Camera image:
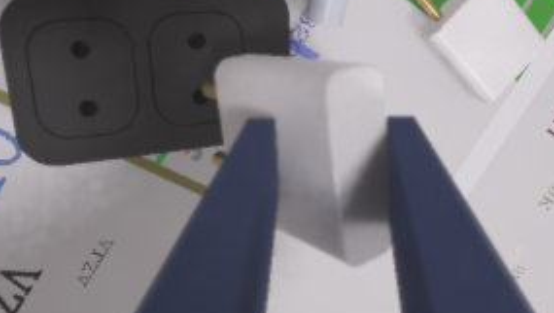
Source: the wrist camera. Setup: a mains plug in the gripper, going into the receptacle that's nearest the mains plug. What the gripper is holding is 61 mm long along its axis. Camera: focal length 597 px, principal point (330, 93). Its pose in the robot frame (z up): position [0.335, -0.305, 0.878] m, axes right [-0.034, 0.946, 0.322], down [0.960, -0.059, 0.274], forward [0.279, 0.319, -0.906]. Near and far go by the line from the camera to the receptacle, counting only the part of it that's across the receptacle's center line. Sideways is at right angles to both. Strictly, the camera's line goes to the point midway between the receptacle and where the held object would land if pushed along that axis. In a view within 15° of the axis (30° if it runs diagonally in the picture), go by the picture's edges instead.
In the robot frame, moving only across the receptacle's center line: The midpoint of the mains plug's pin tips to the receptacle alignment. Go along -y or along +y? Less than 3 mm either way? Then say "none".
none

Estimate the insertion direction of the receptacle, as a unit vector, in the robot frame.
[0.00, 0.00, -1.00]

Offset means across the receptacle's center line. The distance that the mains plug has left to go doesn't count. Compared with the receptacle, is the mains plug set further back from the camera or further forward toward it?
Further back

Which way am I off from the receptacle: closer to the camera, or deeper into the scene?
Deeper into the scene.

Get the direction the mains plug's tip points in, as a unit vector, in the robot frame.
[0.15, -0.32, -0.93]

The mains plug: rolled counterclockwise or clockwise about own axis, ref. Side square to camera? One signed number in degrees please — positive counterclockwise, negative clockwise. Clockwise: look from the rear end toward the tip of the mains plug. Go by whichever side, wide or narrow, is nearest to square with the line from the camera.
+27

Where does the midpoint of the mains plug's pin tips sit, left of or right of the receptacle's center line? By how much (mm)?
3.1 mm left

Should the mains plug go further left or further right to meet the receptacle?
right

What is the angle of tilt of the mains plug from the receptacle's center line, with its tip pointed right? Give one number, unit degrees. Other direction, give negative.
-21

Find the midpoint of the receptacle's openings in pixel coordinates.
(199, 69)

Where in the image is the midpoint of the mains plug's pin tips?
(213, 124)

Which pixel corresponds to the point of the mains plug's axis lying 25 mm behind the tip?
(262, 138)

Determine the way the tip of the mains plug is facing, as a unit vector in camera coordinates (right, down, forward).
[-0.61, -0.09, 0.79]

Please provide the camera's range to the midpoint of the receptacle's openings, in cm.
20.1 cm

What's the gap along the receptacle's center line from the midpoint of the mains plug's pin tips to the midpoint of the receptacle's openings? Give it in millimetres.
42.0 mm

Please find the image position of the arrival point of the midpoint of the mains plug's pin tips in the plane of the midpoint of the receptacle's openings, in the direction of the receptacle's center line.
(195, 83)

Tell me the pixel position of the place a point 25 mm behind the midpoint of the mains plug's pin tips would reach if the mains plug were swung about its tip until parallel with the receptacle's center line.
(229, 159)
